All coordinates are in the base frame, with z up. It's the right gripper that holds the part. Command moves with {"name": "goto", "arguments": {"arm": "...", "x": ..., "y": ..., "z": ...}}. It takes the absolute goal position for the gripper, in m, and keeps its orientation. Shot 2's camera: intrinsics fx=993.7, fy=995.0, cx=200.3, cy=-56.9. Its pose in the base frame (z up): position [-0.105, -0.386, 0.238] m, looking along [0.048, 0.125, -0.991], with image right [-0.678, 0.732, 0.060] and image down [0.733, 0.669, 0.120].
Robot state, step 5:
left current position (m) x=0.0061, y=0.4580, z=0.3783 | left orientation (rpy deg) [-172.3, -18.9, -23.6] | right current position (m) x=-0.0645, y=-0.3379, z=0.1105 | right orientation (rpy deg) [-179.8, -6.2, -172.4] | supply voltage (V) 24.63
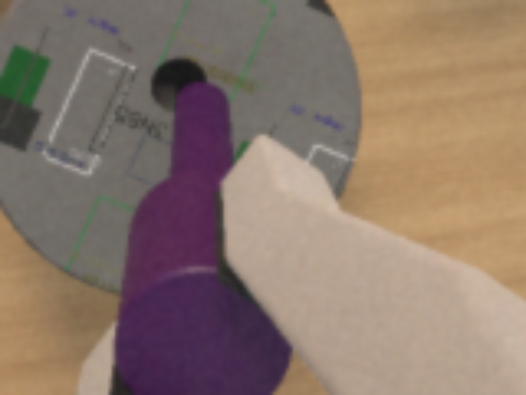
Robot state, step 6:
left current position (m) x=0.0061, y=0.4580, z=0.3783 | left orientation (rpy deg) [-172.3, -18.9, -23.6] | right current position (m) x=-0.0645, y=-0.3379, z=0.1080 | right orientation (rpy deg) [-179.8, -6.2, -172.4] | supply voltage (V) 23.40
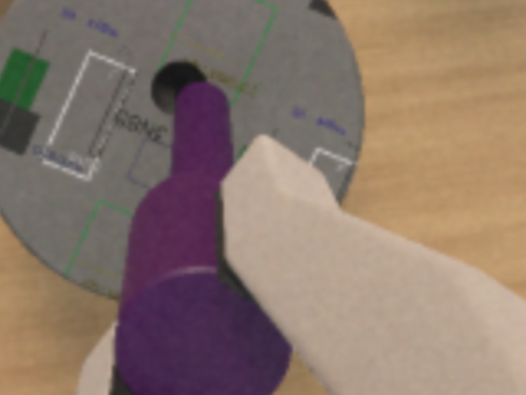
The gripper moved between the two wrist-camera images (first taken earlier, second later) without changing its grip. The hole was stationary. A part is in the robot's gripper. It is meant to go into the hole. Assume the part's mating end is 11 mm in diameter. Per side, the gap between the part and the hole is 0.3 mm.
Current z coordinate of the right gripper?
0.1080

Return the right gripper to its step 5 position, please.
{"name": "goto", "arguments": {"arm": "right", "x": -0.0645, "y": -0.3379, "z": 0.1105}}

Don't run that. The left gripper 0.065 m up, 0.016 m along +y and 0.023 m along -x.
{"name": "goto", "arguments": {"arm": "left", "x": -0.0169, "y": 0.4740, "z": 0.4433}}

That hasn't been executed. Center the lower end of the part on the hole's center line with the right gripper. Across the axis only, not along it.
{"name": "goto", "arguments": {"arm": "right", "x": -0.0639, "y": -0.3432, "z": 0.1080}}
